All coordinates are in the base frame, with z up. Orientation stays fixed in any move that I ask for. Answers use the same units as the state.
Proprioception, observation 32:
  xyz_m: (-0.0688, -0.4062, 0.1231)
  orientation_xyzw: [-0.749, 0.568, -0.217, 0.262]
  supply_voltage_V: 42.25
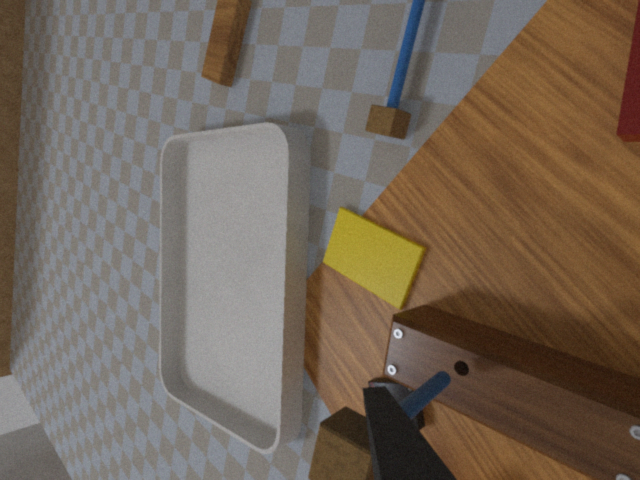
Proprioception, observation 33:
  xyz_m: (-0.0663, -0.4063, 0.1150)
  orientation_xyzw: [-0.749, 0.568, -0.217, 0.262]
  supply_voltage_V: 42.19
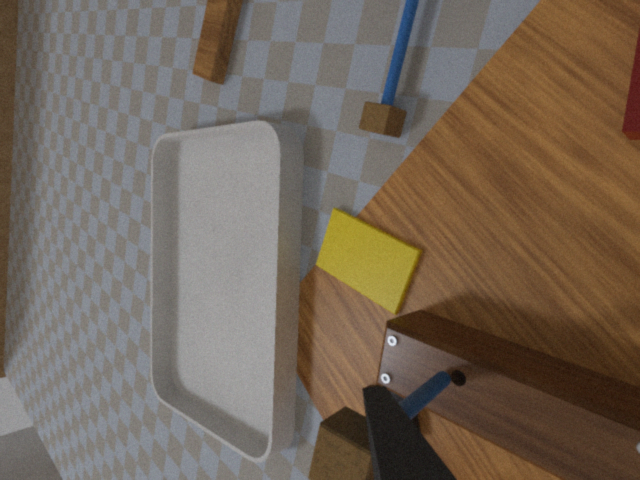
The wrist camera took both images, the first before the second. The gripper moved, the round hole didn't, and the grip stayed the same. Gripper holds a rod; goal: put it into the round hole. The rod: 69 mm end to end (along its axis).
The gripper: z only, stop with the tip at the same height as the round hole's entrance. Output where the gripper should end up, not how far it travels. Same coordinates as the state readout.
(-0.0663, -0.4063, 0.1130)
